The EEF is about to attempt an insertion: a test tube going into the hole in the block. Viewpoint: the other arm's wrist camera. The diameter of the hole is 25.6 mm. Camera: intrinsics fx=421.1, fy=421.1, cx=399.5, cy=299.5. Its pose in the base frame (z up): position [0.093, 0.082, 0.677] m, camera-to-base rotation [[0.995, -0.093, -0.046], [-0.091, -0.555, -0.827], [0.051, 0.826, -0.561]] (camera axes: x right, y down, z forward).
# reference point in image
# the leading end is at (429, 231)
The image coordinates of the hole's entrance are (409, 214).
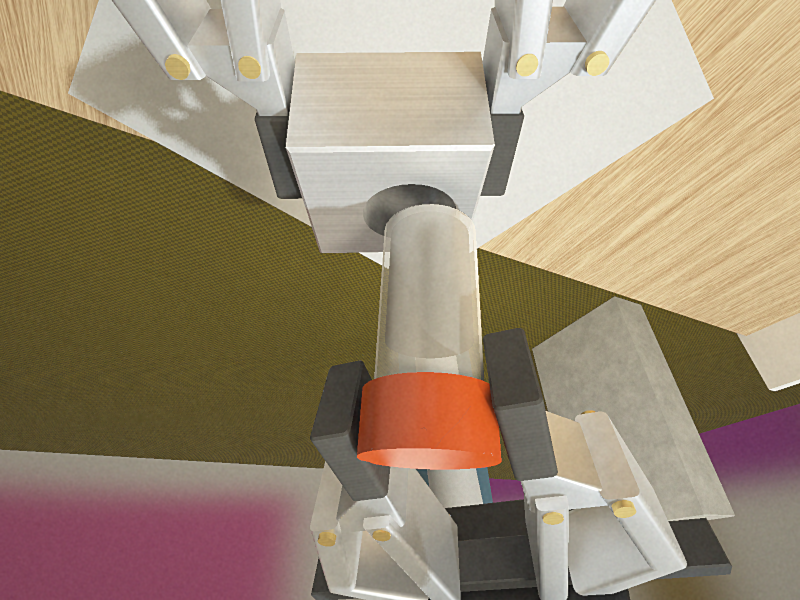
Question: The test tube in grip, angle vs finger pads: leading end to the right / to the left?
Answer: Right

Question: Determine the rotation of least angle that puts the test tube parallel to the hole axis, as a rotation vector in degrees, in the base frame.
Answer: [5, 3, 1]

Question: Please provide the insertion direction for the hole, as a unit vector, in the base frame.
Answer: [0.04, 0.17, -0.98]

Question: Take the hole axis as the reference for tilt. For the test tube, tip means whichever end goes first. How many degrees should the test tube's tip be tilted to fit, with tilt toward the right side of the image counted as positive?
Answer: -3°

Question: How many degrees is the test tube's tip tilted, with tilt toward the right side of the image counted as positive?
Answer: 3°

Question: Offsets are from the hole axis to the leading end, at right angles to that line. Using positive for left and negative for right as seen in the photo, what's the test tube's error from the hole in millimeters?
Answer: -5.2 mm

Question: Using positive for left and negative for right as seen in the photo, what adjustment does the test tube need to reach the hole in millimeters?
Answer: +5.2 mm

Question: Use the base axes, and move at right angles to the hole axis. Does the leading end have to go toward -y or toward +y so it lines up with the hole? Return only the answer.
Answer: +y

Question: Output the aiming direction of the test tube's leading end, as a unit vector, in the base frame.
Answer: [0.10, 0.09, -0.99]

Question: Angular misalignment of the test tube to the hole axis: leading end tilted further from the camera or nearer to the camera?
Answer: Further

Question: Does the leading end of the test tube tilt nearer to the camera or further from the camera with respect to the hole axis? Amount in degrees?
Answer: 5° further

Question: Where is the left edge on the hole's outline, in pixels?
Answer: (363, 217)

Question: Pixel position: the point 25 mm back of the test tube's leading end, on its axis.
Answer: (429, 314)

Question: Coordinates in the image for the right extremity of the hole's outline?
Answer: (456, 211)

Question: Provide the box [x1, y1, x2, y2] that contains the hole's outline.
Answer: [362, 184, 456, 239]

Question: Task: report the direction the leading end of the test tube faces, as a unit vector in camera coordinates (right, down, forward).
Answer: [0.04, -0.88, 0.47]

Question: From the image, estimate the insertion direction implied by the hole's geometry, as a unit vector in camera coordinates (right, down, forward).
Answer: [-0.02, -0.91, 0.41]

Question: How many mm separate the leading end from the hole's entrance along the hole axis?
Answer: 5.4 mm

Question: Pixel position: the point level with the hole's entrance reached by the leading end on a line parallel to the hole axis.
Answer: (428, 214)

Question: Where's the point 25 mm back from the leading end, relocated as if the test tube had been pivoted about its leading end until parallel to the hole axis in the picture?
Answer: (434, 318)

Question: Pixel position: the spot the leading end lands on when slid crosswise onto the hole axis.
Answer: (410, 231)
